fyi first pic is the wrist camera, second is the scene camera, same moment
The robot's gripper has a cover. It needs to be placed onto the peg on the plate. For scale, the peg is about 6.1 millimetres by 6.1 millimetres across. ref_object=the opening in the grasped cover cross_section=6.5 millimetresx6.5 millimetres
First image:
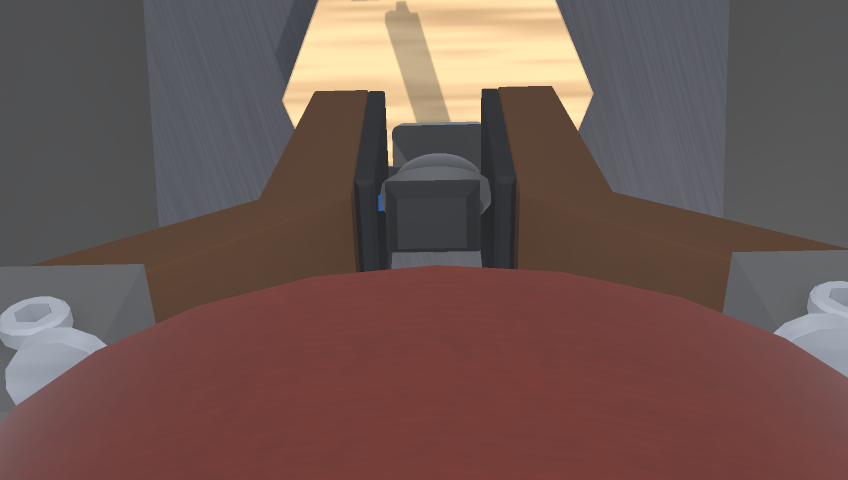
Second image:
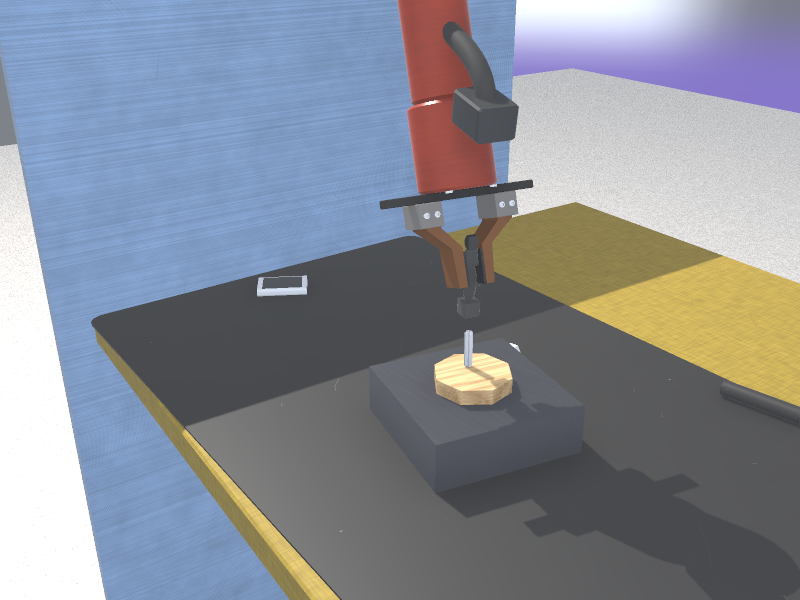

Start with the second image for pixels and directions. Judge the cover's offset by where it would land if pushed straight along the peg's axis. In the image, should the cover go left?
No
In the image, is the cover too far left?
Yes
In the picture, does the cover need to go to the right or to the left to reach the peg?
It needs to go to the right.
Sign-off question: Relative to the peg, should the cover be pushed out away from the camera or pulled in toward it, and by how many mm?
In toward the camera, 2 mm
